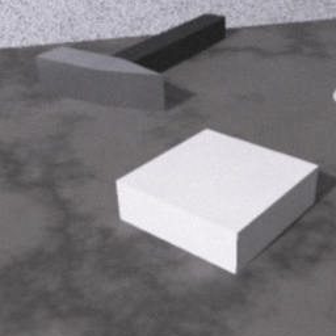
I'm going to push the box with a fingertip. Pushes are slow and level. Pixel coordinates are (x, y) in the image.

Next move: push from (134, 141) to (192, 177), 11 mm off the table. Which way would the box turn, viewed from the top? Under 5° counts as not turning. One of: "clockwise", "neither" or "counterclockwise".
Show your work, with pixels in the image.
In the image, it goes mostly right.
The center of mass is at (219, 192).
The push's line passes through the center of mass.
Pushing right, through the center of mass, slides it with almost no turn.
Answer: neither
